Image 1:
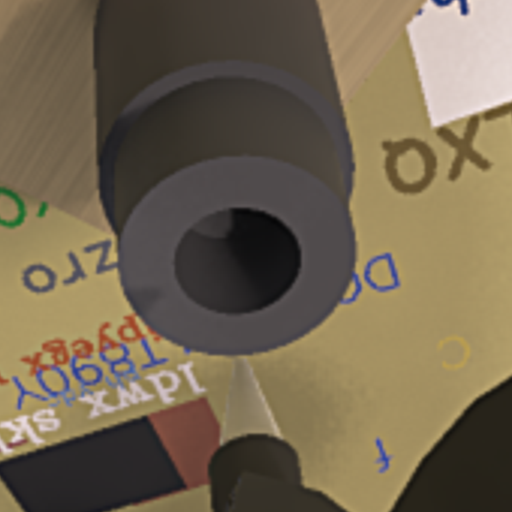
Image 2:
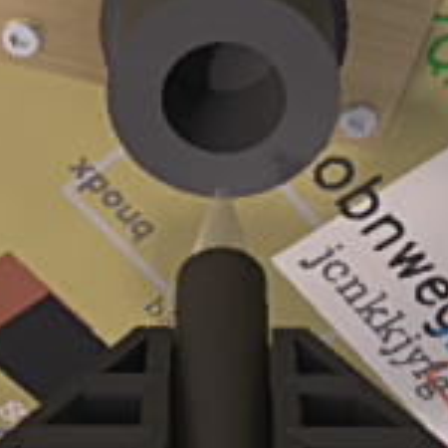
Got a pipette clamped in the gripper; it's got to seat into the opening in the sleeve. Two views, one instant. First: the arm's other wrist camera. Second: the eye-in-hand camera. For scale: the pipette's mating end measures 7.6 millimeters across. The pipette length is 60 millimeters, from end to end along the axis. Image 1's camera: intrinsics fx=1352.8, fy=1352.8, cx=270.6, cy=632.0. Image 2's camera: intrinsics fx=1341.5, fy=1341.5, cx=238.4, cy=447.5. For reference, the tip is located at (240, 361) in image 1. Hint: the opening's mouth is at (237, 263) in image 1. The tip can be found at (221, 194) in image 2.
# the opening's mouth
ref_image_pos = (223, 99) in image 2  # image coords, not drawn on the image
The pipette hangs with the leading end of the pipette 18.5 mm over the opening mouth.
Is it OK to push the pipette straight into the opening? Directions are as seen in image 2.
Yes. It's lined up and straight, so push it straight in.
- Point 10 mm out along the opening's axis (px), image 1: (244, 316)
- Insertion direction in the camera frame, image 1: [-0.10, -0.78, 0.61]
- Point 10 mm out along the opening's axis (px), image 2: (223, 143)
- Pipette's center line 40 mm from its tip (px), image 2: (220, 438)
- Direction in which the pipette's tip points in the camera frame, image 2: [-0.01, -0.70, 0.71]
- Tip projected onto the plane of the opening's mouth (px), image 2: (222, 109)
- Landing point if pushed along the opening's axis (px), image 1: (227, 259)
